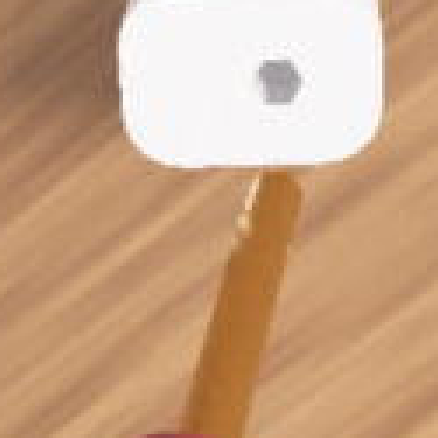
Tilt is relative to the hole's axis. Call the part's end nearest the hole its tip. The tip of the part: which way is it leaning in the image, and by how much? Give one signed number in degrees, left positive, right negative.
-7°
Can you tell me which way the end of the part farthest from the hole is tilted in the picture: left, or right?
Left
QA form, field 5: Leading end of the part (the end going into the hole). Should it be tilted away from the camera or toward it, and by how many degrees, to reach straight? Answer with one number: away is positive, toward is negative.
8°
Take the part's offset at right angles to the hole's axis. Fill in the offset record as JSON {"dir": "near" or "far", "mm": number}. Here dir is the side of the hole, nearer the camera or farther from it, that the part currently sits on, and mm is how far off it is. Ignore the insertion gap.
{"dir": "far", "mm": 4.0}
